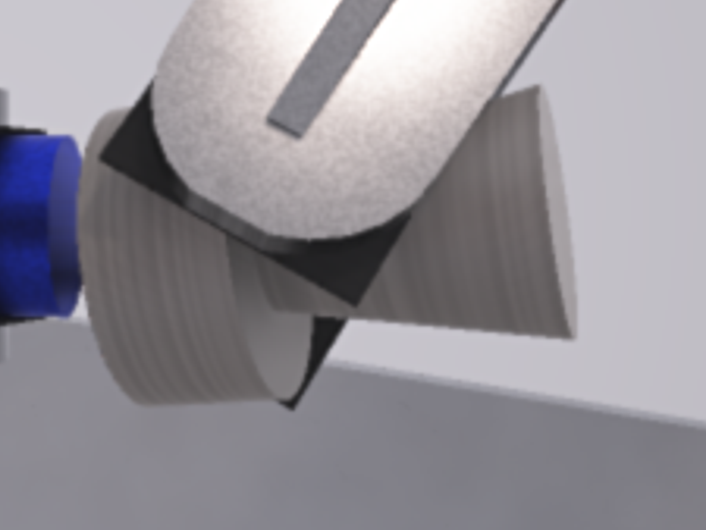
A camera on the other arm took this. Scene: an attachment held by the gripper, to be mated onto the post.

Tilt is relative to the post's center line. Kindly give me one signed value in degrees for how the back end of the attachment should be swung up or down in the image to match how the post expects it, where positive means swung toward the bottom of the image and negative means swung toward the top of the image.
+7°
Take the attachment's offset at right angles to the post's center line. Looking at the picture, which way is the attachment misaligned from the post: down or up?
Down
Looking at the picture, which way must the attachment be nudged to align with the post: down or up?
Up
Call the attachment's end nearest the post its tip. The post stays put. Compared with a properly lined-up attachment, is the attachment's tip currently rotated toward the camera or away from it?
The tip is rotated 11° away from the camera.
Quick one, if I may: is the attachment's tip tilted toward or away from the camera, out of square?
Away
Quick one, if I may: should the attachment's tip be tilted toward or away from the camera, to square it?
Toward
